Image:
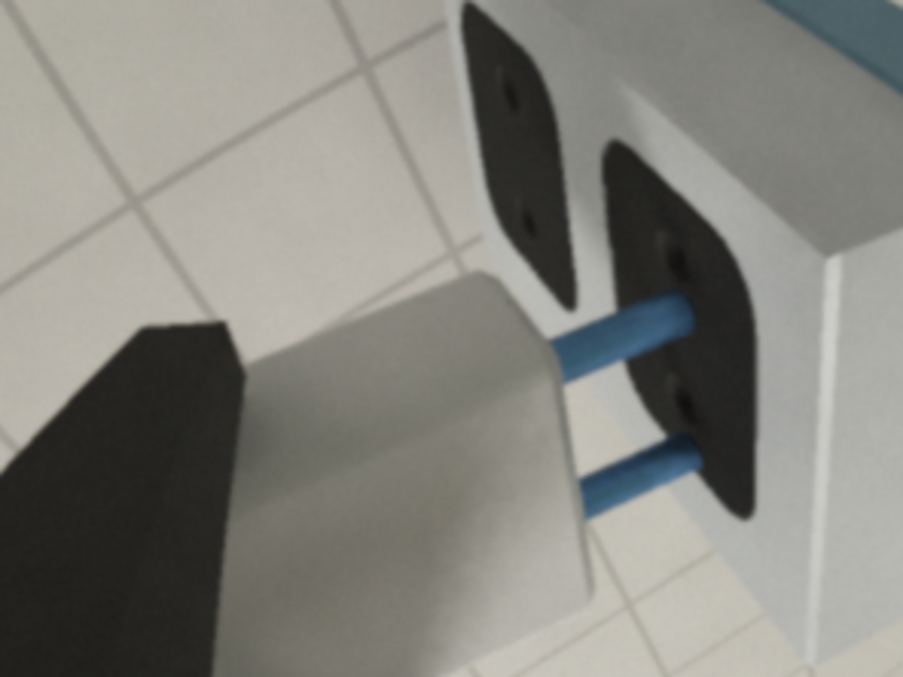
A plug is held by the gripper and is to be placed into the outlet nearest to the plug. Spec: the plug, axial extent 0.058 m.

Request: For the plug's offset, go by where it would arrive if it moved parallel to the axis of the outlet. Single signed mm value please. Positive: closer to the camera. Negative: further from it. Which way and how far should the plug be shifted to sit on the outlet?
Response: -2.6

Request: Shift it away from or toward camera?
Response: Away

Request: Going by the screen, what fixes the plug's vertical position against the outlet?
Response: Bring it higher
